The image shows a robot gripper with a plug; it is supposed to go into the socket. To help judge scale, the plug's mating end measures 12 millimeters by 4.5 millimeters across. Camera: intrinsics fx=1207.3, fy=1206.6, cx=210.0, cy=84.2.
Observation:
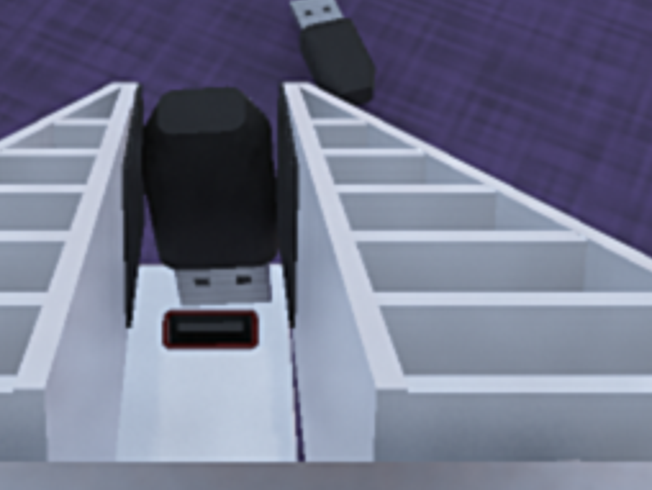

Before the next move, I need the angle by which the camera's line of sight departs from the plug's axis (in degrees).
34°

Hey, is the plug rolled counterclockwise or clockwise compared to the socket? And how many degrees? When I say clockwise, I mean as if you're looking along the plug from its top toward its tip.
0°

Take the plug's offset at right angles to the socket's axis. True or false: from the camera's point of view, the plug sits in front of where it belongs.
True

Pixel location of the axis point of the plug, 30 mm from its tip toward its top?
(205, 143)

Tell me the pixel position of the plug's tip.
(226, 291)

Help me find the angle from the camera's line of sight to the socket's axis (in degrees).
29°

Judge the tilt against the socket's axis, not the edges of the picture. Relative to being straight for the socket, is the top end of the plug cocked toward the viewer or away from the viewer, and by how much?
Away from the viewer, 3°

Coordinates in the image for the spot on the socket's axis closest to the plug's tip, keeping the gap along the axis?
(209, 251)

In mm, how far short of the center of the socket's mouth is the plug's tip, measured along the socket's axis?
21 mm

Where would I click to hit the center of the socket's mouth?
(210, 329)

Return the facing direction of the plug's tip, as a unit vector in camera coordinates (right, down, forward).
[0.09, 0.68, 0.72]

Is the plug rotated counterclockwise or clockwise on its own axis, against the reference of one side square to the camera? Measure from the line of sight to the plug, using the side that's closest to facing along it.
clockwise

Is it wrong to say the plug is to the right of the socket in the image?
No

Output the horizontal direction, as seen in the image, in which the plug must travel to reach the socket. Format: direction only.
left

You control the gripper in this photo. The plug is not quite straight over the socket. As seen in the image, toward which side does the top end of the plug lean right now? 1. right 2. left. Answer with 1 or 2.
2

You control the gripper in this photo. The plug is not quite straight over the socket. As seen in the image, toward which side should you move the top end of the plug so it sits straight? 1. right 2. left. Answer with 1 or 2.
1

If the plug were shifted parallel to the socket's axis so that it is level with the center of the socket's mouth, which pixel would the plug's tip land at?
(225, 367)
